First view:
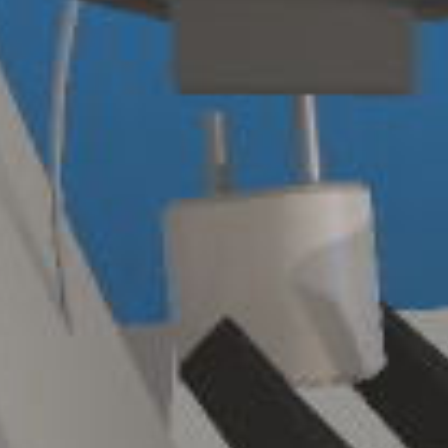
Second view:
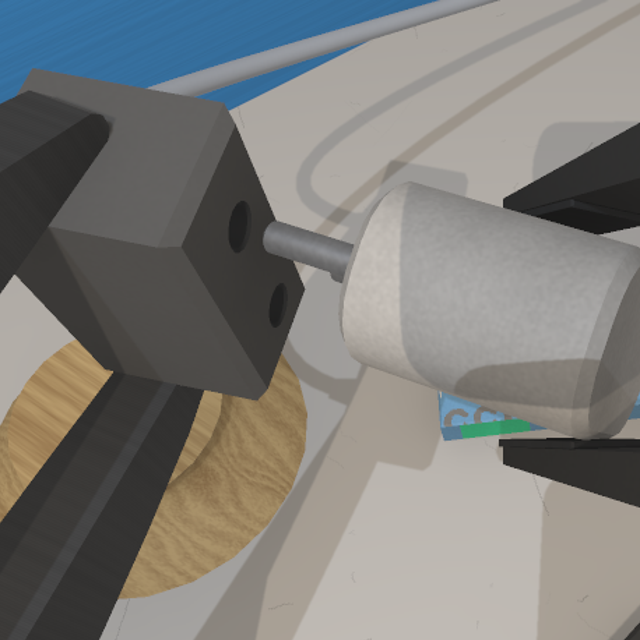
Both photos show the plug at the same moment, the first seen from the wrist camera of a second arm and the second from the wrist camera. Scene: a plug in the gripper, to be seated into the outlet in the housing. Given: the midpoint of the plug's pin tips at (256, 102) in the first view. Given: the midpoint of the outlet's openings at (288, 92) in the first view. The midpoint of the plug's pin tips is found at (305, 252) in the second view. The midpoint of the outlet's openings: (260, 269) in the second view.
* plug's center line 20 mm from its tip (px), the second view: (428, 291)
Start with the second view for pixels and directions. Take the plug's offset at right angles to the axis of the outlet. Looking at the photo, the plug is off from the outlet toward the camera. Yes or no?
No
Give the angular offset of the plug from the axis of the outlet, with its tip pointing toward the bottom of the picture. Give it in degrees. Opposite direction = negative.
-6
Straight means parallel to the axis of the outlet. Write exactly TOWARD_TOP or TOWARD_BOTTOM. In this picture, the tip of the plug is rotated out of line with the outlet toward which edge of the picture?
TOWARD_TOP
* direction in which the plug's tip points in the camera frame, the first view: [-0.09, -1.00, -0.01]
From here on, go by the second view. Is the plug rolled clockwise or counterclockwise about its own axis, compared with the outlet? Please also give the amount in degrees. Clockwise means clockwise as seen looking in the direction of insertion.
24° counterclockwise
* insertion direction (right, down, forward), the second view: [-0.98, -0.20, 0.07]
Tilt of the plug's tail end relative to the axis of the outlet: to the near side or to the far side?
near side
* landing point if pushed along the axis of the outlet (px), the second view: (290, 249)
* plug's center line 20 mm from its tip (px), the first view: (265, 214)
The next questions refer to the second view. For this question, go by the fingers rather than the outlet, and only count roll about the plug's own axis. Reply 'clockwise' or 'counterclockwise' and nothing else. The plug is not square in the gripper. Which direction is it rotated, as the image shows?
clockwise
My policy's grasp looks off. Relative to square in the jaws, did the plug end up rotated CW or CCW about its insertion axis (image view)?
CW
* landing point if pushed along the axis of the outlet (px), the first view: (256, 90)
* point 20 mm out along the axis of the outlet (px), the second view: (405, 297)
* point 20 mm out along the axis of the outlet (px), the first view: (287, 208)
